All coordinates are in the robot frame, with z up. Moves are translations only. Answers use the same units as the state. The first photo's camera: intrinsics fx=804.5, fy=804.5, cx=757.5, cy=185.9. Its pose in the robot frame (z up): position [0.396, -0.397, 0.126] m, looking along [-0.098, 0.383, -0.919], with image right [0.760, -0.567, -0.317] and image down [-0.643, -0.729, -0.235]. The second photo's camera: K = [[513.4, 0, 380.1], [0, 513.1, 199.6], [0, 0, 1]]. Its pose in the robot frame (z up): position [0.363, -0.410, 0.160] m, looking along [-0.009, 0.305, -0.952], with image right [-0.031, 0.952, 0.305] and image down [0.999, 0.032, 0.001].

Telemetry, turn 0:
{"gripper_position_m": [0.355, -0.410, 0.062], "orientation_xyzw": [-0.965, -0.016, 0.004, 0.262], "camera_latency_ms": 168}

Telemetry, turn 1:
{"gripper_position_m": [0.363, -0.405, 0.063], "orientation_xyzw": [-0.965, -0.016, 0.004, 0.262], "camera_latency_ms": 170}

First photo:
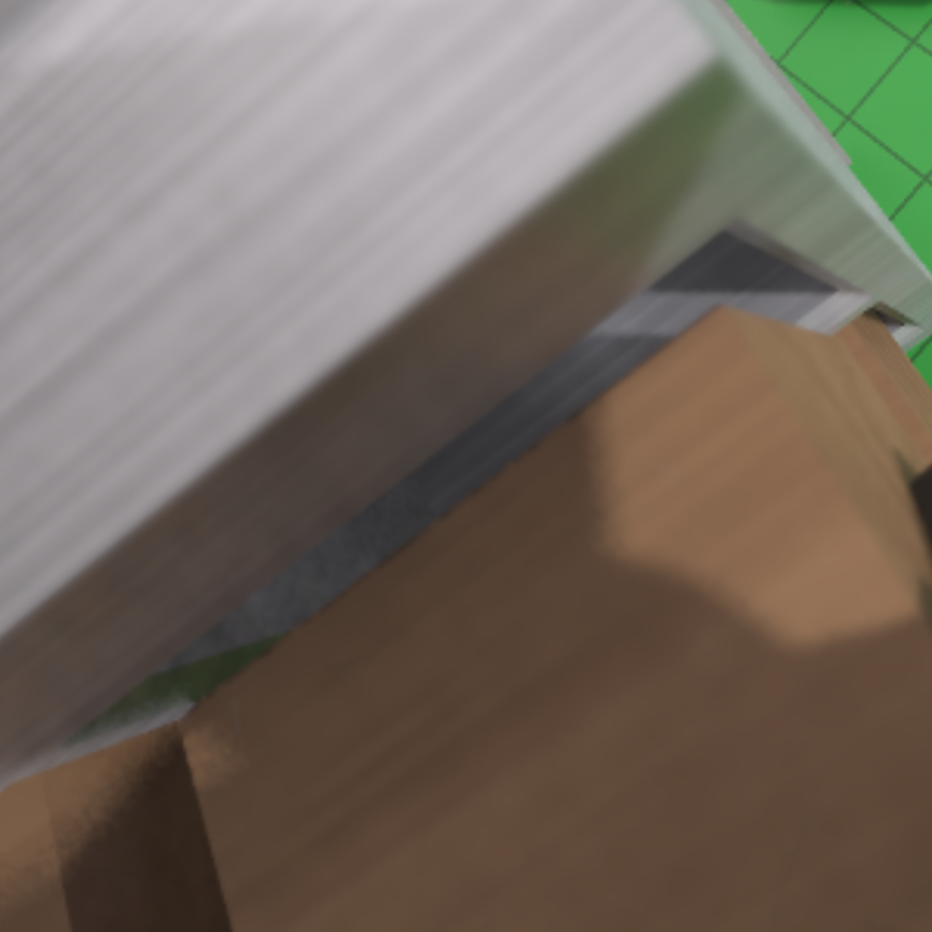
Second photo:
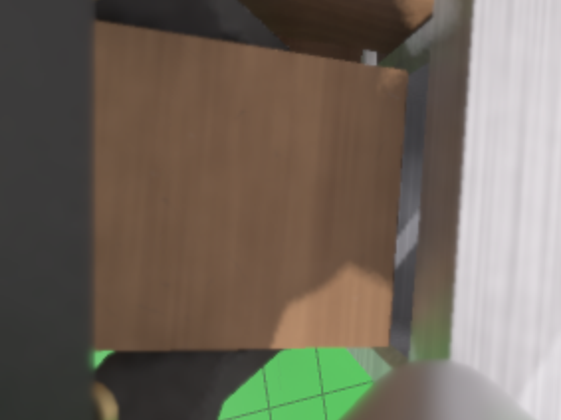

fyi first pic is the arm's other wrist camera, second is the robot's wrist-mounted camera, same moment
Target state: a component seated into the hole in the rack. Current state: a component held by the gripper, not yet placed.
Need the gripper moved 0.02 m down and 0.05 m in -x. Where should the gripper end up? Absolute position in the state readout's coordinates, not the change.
[0.313, -0.405, 0.043]
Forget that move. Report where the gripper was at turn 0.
[0.355, -0.410, 0.062]
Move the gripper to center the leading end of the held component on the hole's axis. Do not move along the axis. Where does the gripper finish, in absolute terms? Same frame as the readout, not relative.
[0.363, -0.405, 0.063]
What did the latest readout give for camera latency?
170 ms
